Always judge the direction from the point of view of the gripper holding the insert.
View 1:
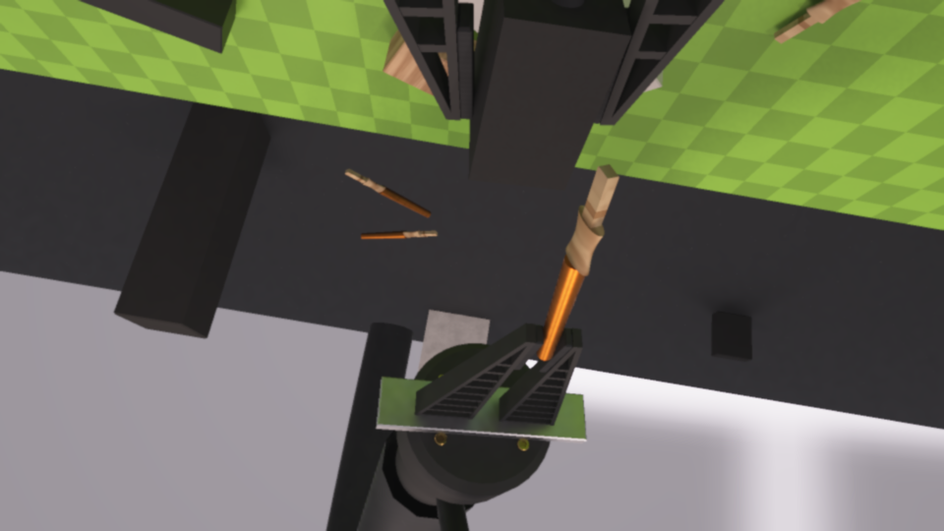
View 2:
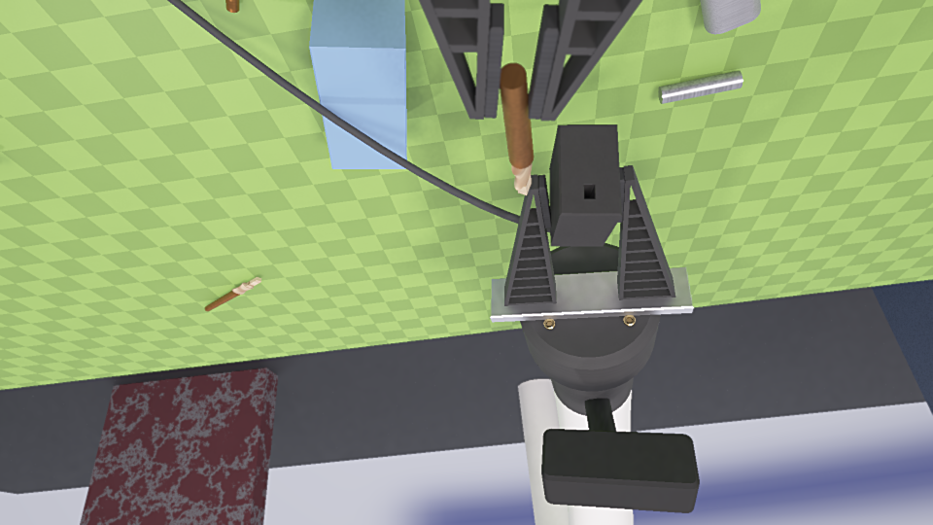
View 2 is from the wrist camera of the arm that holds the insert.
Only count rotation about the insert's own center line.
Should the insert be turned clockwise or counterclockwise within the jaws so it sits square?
counterclockwise

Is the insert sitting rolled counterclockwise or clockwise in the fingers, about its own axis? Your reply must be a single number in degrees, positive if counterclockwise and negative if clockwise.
-19
